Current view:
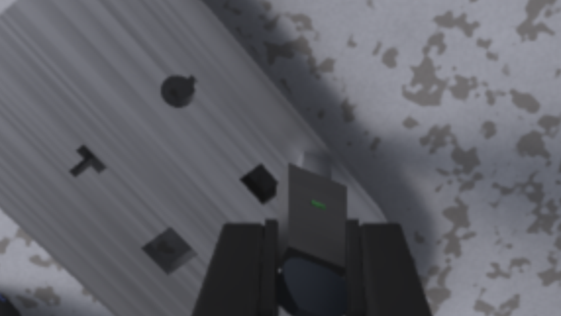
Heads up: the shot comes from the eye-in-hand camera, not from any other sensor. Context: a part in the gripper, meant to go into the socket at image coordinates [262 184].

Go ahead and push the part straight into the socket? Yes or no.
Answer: No. Twist the part 27.5 degrees clockwise, as seen from its back end. Move the part 9 mm left and 5 mm away from the camera. Then guide it straight in.
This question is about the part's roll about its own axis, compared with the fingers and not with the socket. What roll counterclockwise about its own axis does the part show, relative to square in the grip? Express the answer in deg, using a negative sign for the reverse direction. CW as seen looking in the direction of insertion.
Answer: -24.3
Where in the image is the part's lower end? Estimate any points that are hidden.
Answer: (312, 164)
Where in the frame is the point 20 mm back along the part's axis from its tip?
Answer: (312, 218)
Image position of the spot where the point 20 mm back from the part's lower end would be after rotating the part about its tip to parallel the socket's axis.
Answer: (312, 218)
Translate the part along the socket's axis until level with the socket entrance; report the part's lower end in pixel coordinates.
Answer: (312, 164)
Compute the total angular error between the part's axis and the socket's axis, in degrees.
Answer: 0.0
